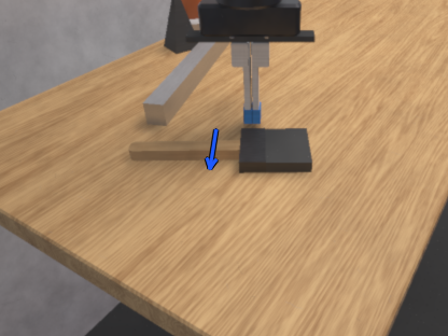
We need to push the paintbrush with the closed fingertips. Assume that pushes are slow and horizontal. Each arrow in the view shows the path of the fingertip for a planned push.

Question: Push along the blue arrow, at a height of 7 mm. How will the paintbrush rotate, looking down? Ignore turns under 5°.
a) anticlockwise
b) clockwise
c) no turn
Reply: a
